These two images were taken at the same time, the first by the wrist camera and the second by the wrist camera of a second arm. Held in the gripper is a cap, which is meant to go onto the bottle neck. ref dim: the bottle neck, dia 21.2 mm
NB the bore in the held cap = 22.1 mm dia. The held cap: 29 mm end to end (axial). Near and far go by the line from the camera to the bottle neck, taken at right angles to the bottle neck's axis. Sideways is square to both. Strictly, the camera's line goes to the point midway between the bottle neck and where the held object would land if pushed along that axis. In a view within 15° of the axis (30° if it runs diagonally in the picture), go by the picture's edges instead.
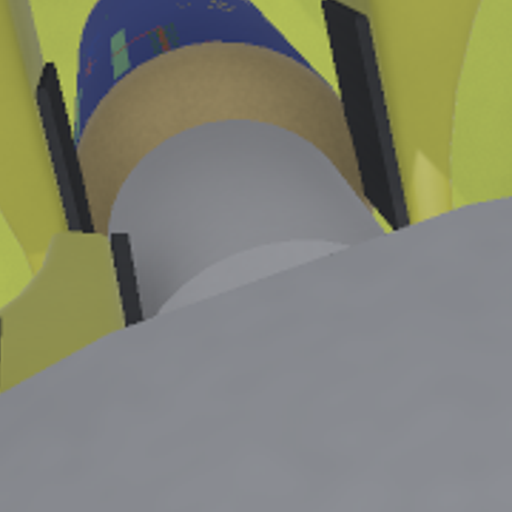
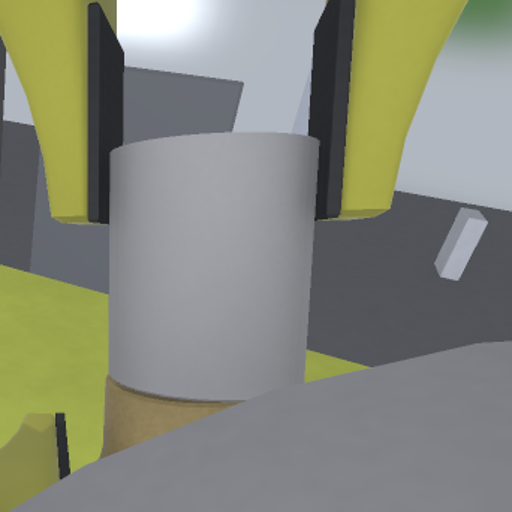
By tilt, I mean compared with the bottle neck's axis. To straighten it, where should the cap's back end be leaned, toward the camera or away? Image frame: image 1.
It should be leaned toward the camera.

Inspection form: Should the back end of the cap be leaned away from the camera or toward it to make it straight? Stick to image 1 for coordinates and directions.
The back end should be leaned 2° toward the camera.

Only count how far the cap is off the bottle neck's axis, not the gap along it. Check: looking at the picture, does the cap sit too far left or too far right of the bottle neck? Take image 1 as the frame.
Too far left

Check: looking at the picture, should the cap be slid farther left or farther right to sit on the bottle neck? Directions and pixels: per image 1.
Farther right

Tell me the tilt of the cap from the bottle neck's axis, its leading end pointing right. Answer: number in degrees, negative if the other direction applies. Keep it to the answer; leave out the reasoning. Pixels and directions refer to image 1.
-1

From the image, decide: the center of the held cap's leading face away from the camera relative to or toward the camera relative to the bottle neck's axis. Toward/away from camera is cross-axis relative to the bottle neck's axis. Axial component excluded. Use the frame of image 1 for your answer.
Toward

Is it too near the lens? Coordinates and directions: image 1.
Yes
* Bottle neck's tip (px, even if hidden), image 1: [253, 282]
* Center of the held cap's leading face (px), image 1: [231, 238]
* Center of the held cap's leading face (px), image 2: [201, 375]
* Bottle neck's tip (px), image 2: [179, 380]
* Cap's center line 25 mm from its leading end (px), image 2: [208, 182]
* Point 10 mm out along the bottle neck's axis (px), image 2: [183, 312]
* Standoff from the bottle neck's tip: 2.6 mm
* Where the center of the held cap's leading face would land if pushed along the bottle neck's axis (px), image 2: [200, 394]
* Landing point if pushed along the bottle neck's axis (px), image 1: [228, 228]

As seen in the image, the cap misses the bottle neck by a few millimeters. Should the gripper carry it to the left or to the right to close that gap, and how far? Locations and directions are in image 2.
To the left, 3.0 mm

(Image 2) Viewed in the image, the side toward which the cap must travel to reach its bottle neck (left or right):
Left
